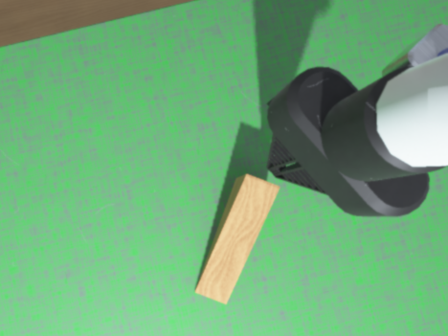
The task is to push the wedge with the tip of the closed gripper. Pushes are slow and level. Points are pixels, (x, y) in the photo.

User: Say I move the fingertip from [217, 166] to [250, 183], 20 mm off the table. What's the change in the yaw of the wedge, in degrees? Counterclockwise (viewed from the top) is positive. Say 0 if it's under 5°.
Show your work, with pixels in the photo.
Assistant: In the photo, it goes mostly right.
The center of mass is at [240, 224].
The push's line passes above the center of mass.
Pushing right, above the center of mass, turns it clockwise.
Answer: -19
